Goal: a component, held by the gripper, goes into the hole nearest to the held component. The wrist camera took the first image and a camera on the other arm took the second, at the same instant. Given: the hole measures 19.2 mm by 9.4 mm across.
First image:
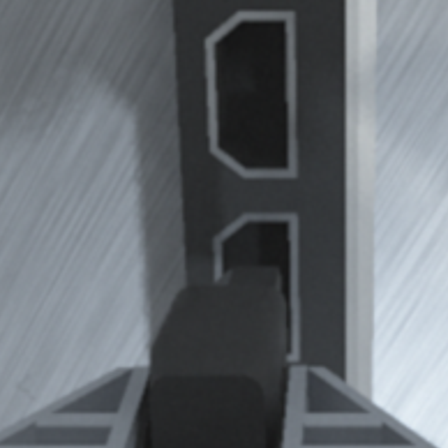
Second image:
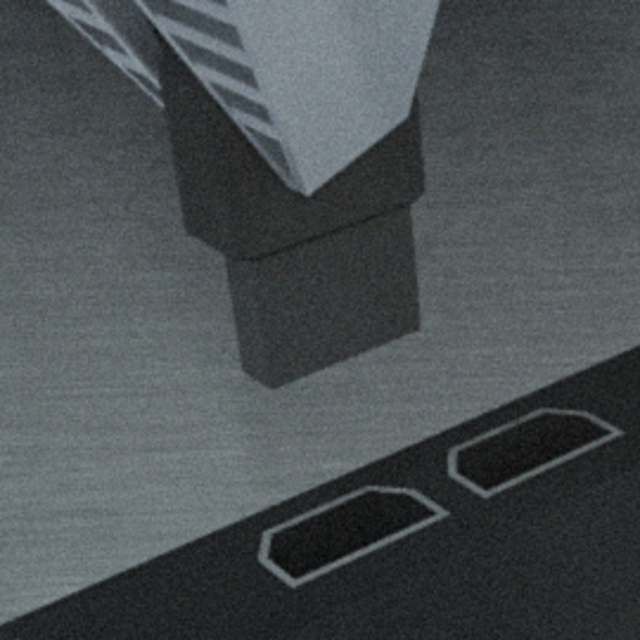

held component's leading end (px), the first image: (244, 341)
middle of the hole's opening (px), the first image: (257, 288)
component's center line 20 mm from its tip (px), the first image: (227, 406)
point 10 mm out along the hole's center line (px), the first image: (251, 310)
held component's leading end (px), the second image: (323, 345)
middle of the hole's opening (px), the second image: (344, 529)
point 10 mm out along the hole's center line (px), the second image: (335, 451)
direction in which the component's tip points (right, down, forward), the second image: [0.06, 0.79, 0.61]
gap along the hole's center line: 22.6 mm
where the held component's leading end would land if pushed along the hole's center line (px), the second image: (346, 529)
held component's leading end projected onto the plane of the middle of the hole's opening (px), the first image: (257, 287)
